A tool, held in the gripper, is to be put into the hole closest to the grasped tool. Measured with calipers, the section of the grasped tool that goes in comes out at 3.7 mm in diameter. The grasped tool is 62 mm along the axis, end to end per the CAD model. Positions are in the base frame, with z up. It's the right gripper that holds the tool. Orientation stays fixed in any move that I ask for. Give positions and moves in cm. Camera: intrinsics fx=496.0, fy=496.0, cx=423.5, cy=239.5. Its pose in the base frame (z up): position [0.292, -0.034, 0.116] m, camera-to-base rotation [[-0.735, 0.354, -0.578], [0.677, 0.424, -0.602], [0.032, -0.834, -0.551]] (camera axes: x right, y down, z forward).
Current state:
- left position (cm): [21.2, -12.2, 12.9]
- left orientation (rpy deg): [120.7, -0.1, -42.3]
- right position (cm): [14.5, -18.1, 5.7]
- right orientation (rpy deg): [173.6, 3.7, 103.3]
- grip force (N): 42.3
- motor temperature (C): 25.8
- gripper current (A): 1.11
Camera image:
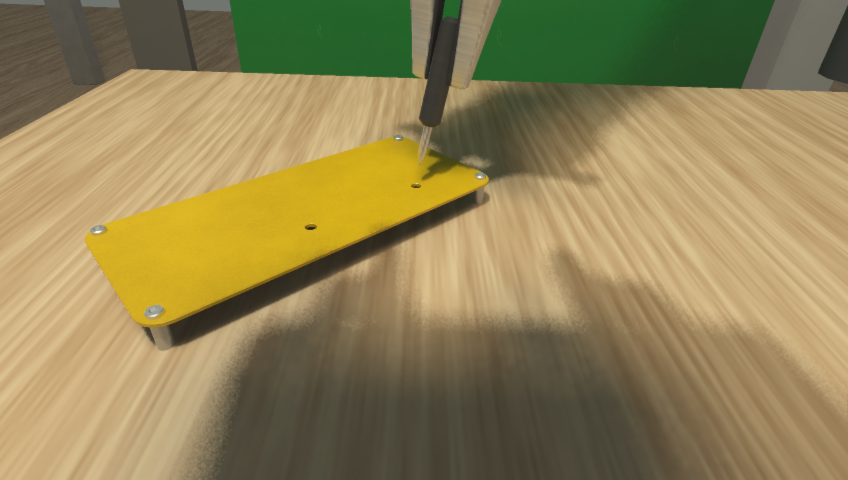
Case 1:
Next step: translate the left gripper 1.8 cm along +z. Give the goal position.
[21.2, -12.2, 14.7]
